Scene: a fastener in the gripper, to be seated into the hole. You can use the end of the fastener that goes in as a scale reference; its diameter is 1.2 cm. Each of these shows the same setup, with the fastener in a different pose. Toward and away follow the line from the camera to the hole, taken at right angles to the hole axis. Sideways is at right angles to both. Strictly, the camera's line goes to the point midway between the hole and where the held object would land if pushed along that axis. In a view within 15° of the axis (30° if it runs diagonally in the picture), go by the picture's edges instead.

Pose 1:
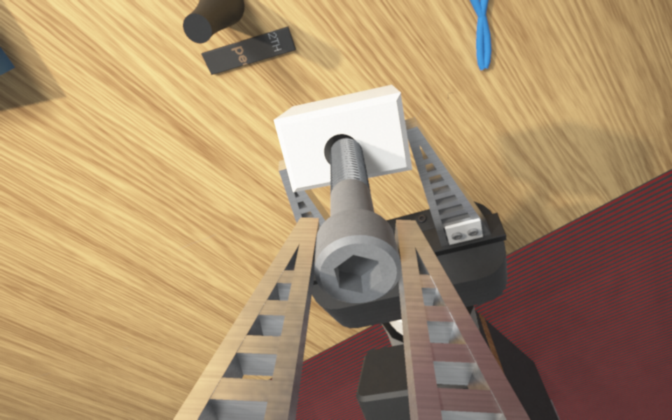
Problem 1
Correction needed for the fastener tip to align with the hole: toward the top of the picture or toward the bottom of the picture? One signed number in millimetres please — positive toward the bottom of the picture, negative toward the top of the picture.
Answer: -0.2
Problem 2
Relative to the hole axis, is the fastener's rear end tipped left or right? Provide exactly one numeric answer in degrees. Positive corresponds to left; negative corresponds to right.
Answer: -4
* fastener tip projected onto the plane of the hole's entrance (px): (346, 152)

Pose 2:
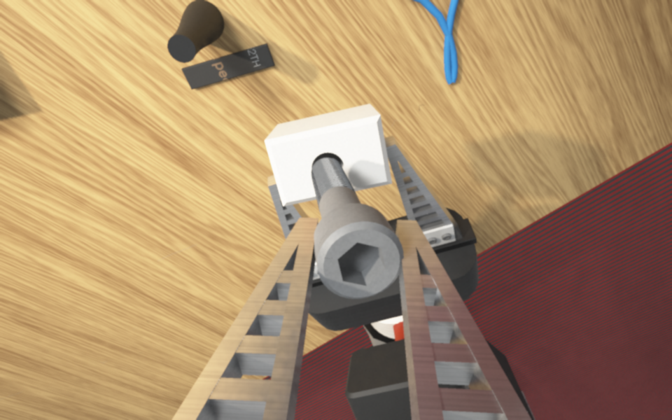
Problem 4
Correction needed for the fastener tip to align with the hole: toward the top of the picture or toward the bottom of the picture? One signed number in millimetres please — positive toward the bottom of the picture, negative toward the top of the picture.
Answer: 1.4
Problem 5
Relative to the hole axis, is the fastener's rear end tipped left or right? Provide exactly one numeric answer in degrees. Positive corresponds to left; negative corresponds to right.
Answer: -7
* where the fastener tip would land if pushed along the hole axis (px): (326, 165)

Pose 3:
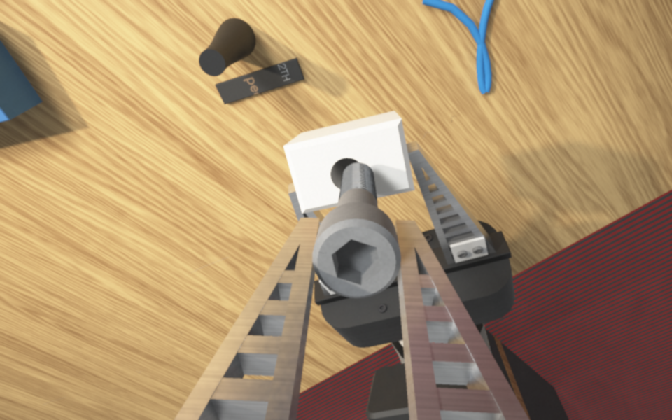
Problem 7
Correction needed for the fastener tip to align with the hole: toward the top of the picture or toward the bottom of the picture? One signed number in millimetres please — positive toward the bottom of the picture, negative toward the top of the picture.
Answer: 0.3
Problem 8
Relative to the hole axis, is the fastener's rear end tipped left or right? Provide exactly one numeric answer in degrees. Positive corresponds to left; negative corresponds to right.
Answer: -1
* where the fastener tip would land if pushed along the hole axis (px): (358, 174)

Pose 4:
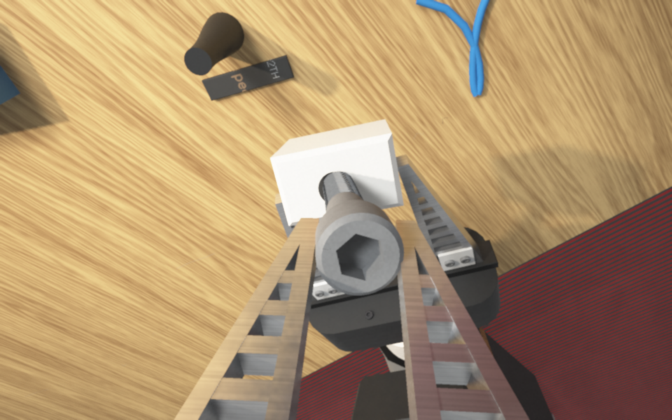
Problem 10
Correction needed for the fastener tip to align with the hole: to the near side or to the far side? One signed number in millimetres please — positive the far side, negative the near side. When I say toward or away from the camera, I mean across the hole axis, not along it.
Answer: 1.4
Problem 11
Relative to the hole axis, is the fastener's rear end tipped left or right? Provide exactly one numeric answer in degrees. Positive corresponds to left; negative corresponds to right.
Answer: -6
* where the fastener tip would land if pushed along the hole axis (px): (338, 185)

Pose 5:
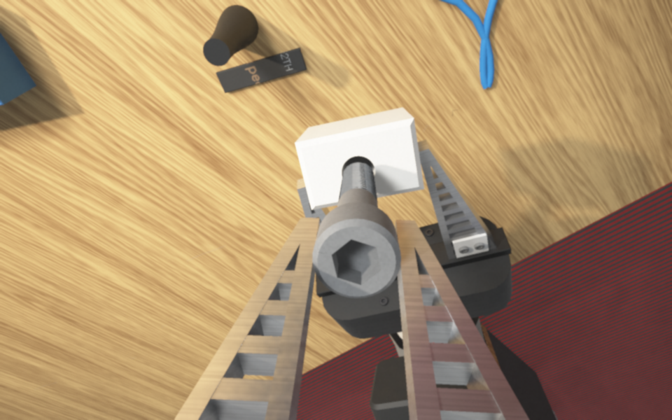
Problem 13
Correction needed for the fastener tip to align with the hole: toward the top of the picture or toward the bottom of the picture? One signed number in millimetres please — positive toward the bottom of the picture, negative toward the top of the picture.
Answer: 0.0
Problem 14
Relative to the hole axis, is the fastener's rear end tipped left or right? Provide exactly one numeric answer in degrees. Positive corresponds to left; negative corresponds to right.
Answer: 0
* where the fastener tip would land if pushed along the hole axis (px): (358, 172)

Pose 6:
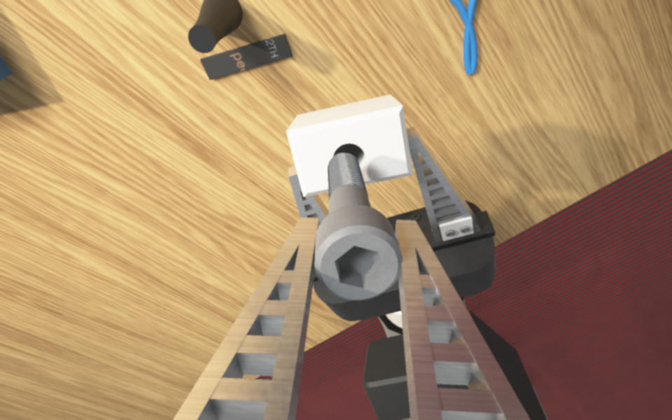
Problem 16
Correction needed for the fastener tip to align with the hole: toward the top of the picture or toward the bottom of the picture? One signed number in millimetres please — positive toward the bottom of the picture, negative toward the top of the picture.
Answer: 0.2
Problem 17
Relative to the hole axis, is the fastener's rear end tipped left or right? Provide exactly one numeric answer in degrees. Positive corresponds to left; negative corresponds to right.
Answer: -3
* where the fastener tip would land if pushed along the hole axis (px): (343, 159)

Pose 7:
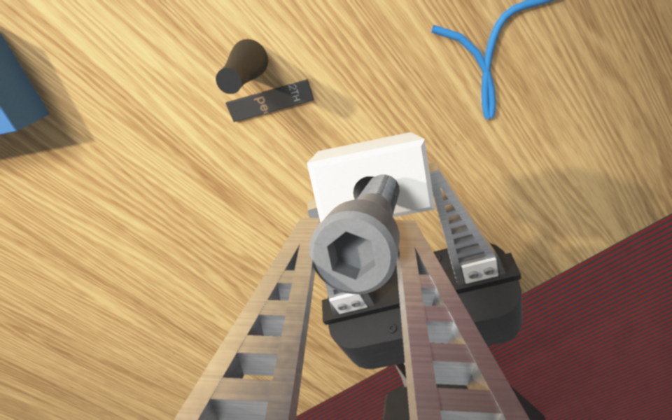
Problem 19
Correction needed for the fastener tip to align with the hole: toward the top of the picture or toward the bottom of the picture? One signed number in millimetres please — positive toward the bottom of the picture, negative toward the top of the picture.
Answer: 2.7
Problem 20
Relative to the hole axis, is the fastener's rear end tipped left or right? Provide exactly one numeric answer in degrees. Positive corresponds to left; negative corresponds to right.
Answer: 9
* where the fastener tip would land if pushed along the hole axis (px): (382, 185)

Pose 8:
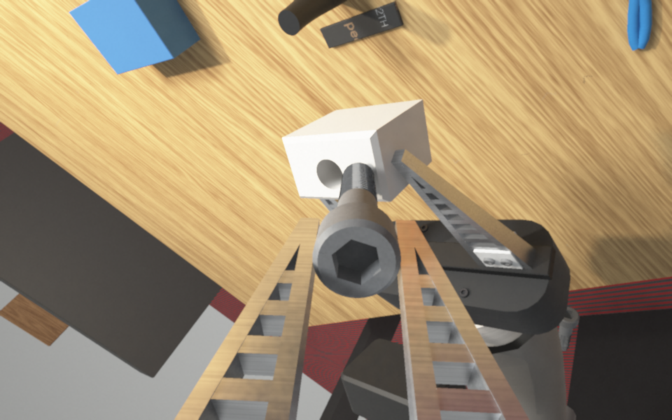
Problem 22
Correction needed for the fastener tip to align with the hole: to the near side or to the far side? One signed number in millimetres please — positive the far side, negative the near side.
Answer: 13.6
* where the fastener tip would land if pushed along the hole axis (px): (362, 174)
